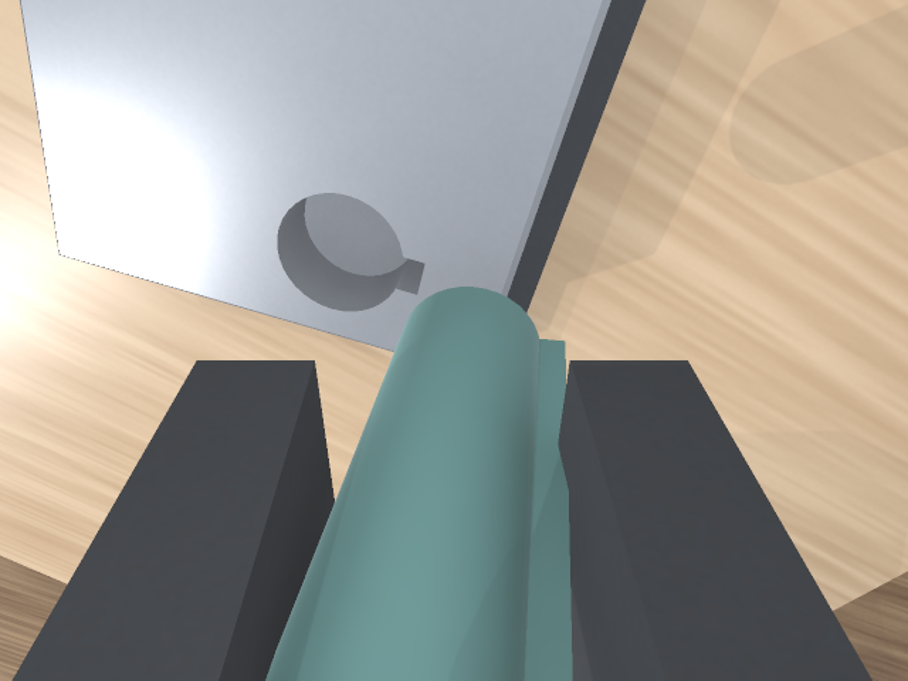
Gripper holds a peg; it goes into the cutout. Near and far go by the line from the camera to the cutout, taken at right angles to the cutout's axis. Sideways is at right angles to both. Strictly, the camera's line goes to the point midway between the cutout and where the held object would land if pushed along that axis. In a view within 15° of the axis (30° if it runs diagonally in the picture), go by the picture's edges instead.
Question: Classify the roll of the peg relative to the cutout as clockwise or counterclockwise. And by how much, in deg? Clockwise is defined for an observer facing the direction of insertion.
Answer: 13° counterclockwise

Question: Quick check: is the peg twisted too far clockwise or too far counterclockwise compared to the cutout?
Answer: counterclockwise

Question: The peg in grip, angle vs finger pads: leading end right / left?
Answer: Right

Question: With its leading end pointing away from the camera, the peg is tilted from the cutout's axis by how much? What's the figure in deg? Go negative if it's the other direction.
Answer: 1
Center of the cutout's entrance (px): (339, 255)
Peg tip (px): (470, 348)
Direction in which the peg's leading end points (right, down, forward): [0.15, -0.54, 0.82]

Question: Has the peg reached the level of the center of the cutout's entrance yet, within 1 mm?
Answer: No
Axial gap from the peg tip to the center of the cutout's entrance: 11.0 mm
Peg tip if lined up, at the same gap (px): (313, 294)
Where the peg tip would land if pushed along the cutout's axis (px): (480, 303)
